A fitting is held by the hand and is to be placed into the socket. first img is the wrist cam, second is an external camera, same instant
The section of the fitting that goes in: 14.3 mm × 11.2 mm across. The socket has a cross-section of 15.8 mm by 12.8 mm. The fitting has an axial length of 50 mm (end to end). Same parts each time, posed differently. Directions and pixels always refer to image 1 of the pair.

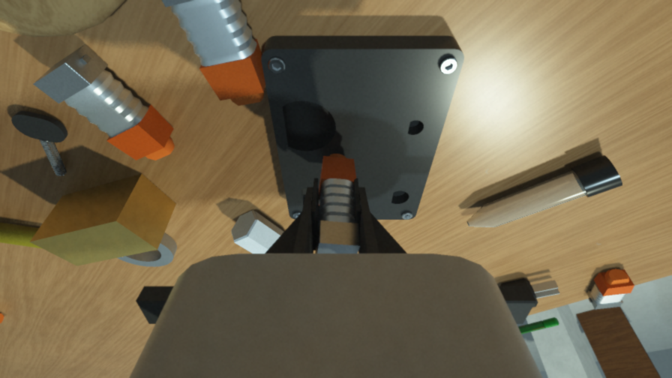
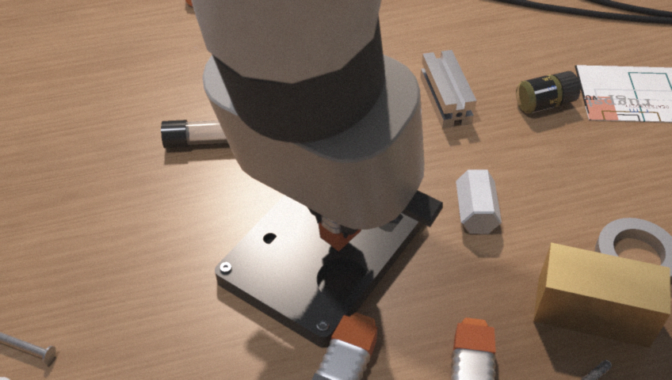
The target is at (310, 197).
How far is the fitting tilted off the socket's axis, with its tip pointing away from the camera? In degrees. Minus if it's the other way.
0.0
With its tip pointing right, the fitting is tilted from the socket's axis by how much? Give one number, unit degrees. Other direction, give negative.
0.0
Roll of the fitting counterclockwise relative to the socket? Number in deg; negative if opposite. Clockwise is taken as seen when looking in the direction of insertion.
-7.8

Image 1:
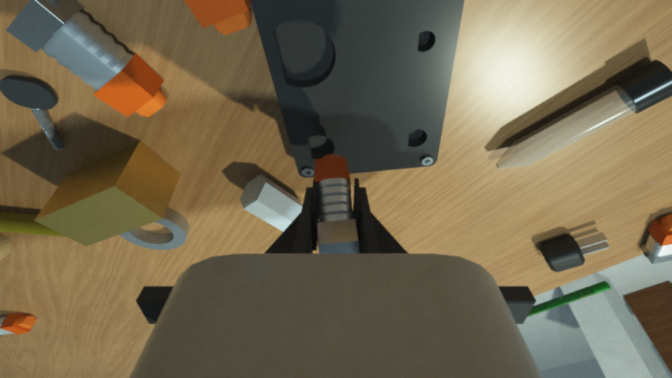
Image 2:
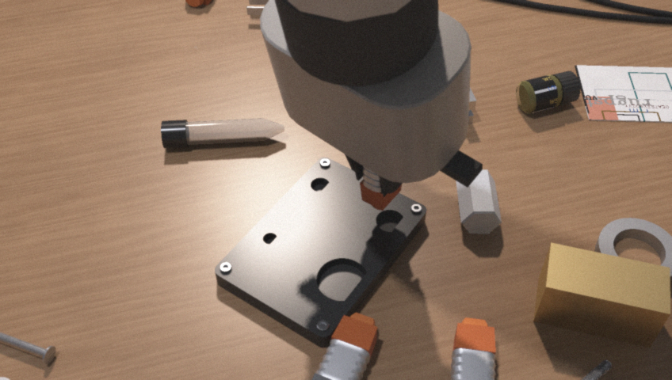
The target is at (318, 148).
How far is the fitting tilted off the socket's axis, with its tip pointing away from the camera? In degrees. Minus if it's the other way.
0.8
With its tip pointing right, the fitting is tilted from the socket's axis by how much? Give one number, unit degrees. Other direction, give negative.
-2.8
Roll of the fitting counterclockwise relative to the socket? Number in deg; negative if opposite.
-2.4

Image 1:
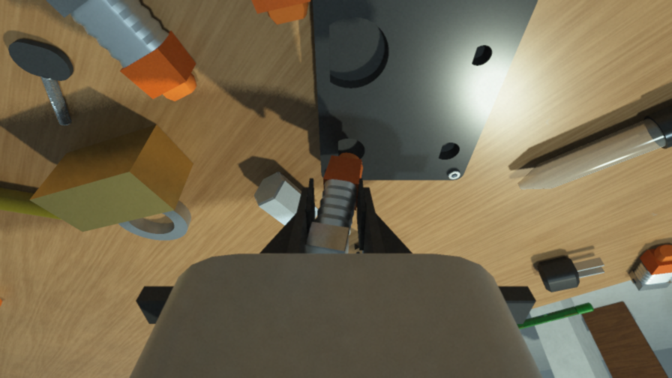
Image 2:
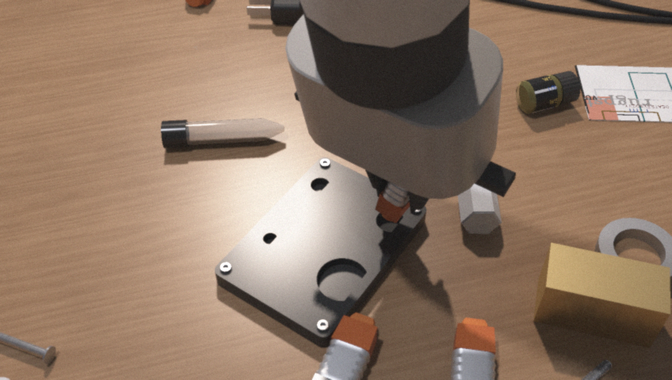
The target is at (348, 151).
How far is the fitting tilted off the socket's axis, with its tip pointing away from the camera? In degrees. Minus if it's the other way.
-3.3
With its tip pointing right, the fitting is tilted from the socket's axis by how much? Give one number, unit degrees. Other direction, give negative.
11.2
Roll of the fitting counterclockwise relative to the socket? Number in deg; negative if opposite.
0.0

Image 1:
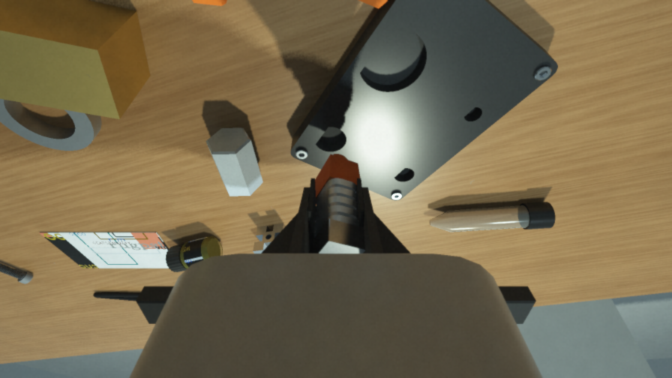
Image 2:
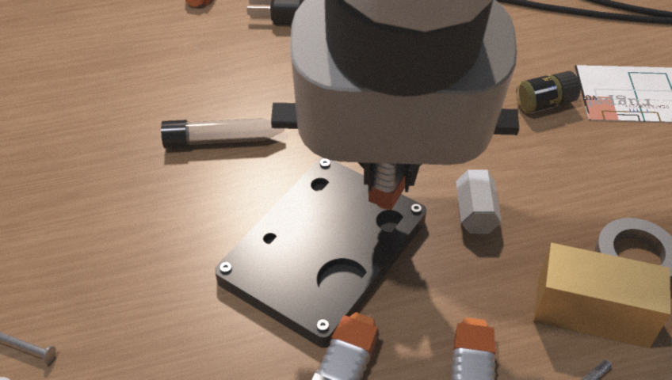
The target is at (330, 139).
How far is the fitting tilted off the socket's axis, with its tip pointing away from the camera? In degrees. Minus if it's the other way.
0.0
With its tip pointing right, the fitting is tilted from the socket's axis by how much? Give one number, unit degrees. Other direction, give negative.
0.0
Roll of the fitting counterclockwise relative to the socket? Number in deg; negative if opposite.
7.4

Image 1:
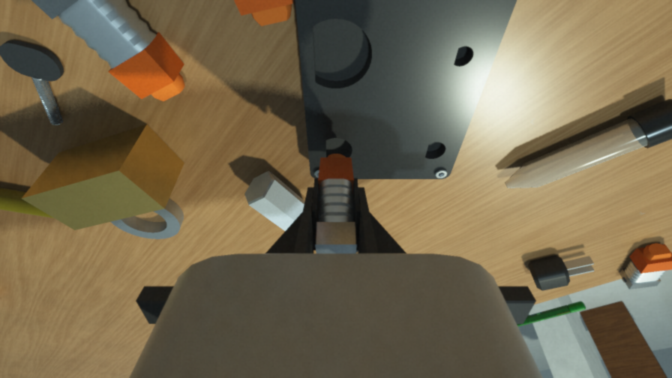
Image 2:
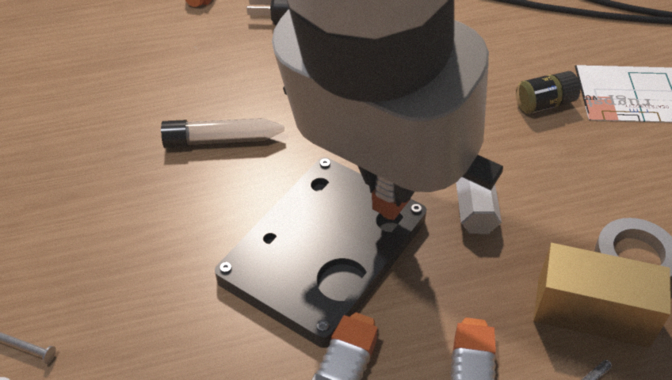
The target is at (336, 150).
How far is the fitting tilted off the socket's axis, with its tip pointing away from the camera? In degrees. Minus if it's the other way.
0.0
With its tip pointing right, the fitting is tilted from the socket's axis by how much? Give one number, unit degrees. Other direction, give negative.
0.0
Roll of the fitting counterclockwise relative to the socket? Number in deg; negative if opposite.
0.0

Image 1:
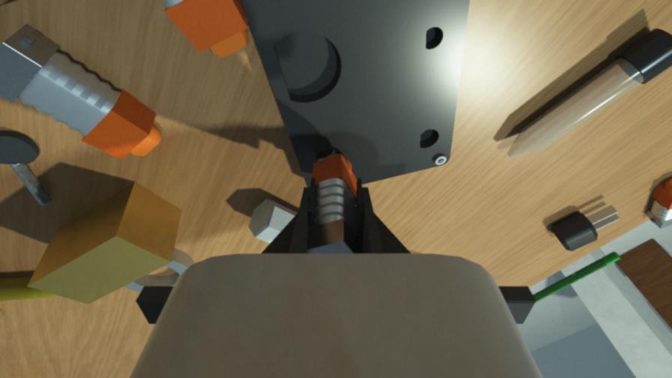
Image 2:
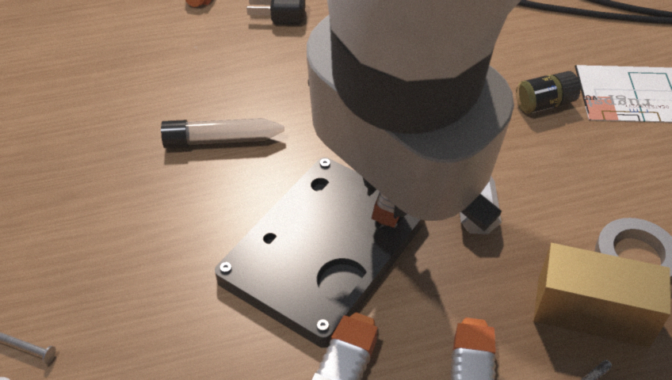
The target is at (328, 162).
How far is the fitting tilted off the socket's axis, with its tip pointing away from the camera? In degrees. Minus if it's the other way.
-0.4
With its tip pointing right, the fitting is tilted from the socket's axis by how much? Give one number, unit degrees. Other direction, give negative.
9.7
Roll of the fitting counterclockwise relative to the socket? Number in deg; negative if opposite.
15.1
